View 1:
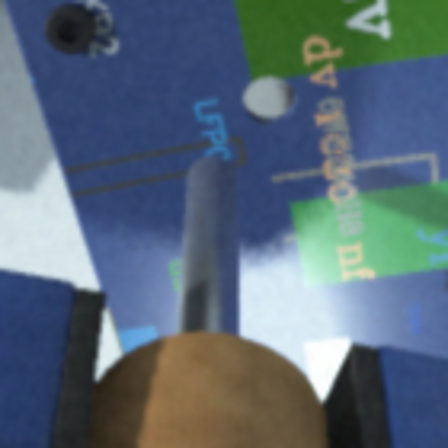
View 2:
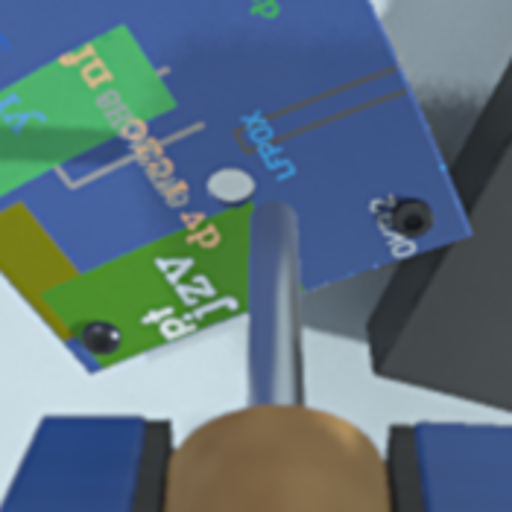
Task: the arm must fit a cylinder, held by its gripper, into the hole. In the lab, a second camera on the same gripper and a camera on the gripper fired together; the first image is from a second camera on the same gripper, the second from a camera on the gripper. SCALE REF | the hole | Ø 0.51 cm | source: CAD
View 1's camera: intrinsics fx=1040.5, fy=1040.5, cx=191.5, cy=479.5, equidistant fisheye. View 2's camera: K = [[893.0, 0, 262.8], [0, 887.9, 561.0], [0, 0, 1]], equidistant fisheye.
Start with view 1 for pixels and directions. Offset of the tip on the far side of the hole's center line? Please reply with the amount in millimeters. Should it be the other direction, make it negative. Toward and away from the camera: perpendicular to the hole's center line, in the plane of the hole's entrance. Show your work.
View 1: tip at [213, 178], hole at [269, 101]
View 2: tip at [273, 220], hole at [230, 189]
Let g be the gap along the axis, d the offset away from view 1's camera, and s the offset to the right in view 1
s ≈ -5.3 mm
In view 1 it looks 6.4 mm out along the axis: 0.41 g + 0.91 d + 0.06 s = 6.4
In view 2 it looks 2.8 mm out along the axis: 0.52 g - 0.8 d + 0.29 s = 2.8
Solving: g = 11.6 mm, d = 2.1 mm
Answer: +2.1
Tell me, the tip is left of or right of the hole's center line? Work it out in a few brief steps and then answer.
Tip at [213, 178], hole at [269, 101]
Gap along the axis ≈ 11.6 mm
Pushed straight in, it lands at [214, 122]
Its miss has a component of 55.3 px left
Scale that way ≈ 10.47 px/mm
Offset = 55.3 / 10.47 = 5.3 mm
Answer: left
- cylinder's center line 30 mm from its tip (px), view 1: [205, 403]
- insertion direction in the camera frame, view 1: [0.03, -0.71, 0.70]
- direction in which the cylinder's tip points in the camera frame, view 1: [0.03, -0.71, 0.70]
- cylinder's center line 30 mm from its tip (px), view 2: [276, 453]
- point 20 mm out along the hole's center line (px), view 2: [224, 303]
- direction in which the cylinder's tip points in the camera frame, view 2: [0.00, -0.82, 0.57]
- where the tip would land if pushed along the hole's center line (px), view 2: [272, 161]
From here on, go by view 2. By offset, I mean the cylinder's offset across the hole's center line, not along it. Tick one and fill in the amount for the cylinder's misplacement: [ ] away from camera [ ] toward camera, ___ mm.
Toward camera, 3.7 mm
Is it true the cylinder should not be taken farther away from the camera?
No
